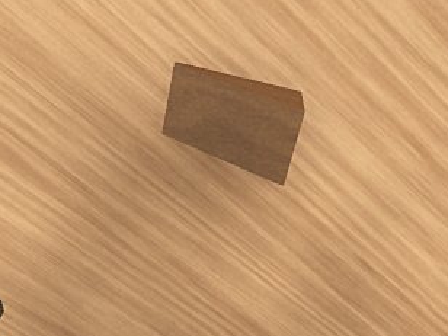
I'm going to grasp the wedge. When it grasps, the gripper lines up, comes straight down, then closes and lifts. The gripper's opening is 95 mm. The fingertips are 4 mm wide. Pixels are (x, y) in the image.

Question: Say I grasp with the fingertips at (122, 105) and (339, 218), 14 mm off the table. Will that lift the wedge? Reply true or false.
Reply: false
